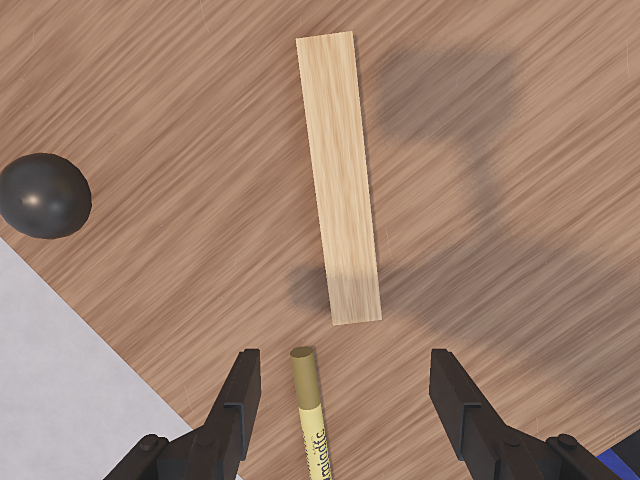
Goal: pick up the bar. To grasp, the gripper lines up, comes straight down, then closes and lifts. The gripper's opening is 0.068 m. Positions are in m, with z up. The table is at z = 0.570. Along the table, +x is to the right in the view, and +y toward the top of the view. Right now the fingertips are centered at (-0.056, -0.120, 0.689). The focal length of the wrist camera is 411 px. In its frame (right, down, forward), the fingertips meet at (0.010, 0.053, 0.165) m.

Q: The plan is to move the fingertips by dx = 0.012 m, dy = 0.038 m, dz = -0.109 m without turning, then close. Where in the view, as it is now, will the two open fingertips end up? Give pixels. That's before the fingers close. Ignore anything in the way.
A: (301, 229) and (407, 229)

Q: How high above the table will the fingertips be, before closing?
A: 0.010 m

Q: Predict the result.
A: It's held firmly, and lifts cleanly.

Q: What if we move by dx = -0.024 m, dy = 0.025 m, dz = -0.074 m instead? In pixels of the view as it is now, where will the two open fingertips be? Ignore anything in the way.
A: (235, 263) and (355, 263)

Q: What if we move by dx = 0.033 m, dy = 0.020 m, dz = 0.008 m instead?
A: (344, 334) and (526, 334)
